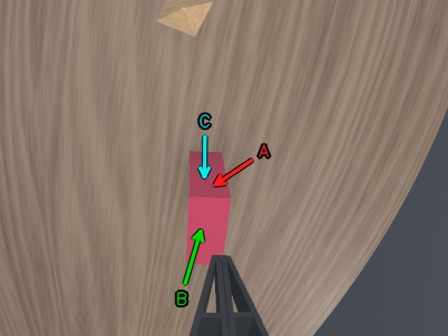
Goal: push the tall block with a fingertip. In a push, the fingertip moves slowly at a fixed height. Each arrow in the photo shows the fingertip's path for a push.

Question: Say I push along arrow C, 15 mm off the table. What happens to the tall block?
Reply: It slides along with almost no turn.
